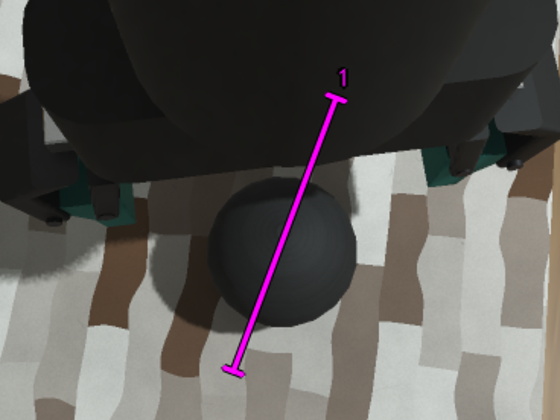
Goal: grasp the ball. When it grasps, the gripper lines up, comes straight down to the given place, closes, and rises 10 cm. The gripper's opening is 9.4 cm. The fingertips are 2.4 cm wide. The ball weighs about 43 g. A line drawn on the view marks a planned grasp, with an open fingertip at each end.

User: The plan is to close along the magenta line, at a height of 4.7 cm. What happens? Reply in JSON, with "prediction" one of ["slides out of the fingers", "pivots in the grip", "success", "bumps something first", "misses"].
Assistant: {"prediction": "slides out of the fingers"}
